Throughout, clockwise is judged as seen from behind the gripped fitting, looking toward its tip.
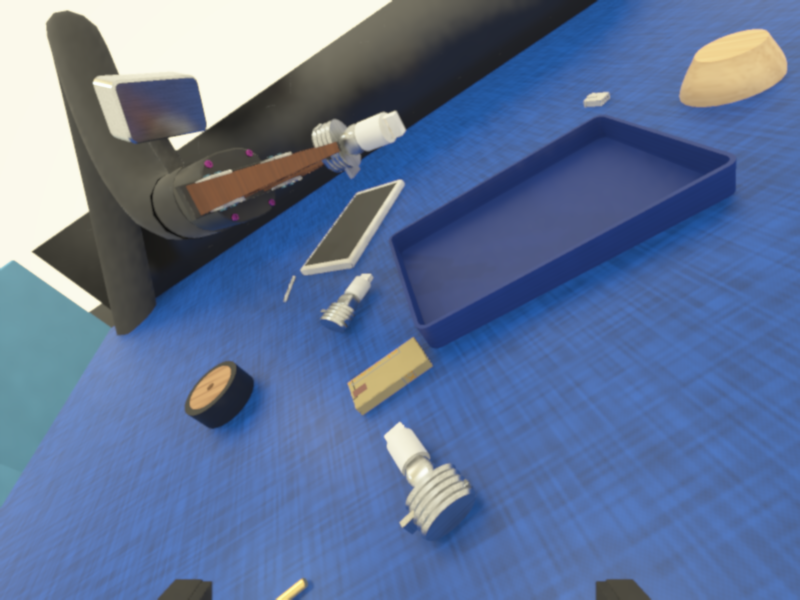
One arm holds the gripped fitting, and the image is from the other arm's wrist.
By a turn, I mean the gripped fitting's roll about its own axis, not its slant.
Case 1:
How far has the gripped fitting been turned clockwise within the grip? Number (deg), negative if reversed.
19
